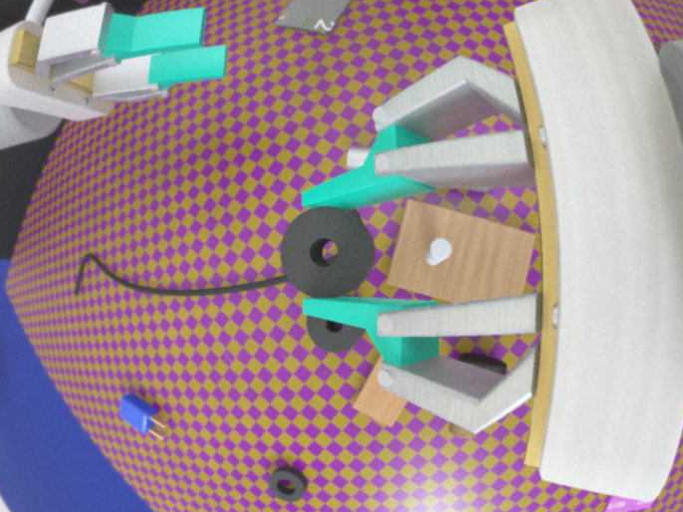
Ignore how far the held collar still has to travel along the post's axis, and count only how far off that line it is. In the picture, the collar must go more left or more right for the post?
More right
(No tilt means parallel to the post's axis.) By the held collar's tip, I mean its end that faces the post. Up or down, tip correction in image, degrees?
Down 4°
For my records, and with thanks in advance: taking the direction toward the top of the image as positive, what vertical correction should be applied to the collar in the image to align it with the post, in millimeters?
+1.7 mm
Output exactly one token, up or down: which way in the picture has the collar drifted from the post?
down
